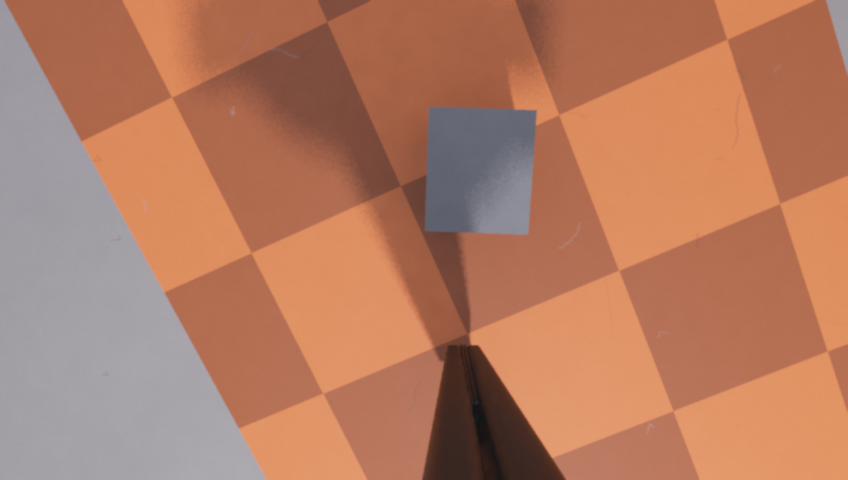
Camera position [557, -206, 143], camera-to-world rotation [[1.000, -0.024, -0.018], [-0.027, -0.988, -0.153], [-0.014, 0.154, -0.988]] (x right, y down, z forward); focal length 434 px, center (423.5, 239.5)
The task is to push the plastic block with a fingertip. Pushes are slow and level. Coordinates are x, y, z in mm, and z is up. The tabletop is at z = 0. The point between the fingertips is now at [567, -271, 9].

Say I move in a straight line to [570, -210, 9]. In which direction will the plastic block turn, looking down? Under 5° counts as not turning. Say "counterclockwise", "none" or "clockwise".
none

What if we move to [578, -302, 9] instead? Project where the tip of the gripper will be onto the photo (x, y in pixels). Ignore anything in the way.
[496, 455]

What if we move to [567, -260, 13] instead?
[463, 344]
